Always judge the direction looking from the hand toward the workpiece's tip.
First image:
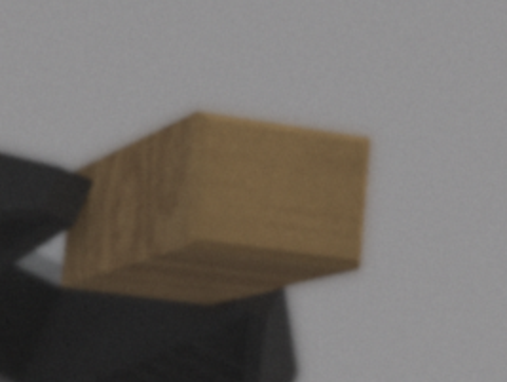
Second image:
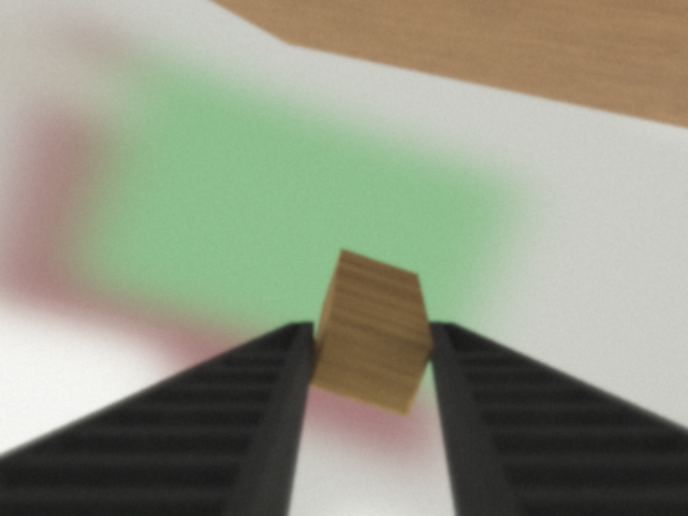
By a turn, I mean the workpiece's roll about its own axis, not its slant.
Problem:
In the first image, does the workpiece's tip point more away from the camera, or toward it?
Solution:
toward
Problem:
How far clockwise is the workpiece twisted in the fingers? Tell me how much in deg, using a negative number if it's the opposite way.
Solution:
19
